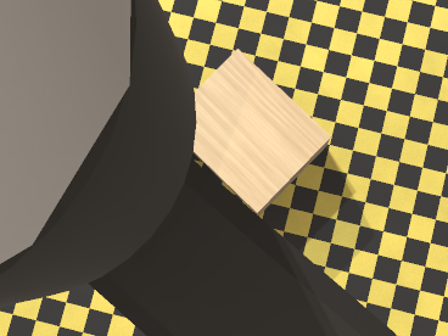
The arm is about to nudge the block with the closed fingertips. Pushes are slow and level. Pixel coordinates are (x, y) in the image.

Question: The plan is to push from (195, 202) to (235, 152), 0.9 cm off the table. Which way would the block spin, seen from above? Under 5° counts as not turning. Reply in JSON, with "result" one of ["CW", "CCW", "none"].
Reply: {"result": "none"}

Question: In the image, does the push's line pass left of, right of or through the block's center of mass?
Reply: Through it

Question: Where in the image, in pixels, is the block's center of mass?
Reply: (248, 135)
